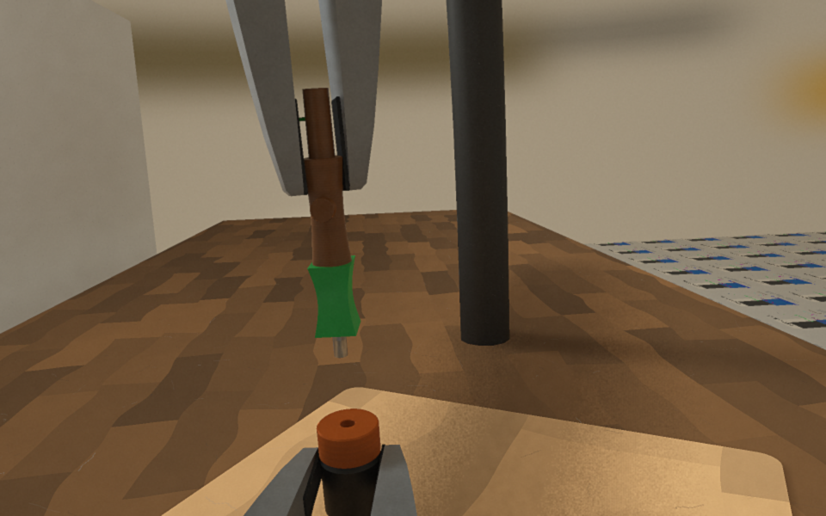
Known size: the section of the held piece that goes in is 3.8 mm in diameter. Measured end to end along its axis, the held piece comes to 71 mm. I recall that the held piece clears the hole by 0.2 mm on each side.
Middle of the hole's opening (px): (347, 423)
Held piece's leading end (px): (341, 355)
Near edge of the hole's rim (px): (347, 427)
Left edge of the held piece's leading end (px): (334, 356)
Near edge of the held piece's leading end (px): (341, 358)
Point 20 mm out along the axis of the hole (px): (341, 358)
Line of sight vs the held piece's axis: 67°
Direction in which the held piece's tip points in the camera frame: [0.06, 0.97, 0.25]
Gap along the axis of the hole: 20.9 mm
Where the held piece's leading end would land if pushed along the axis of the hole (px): (347, 423)
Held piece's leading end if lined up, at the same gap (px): (341, 355)
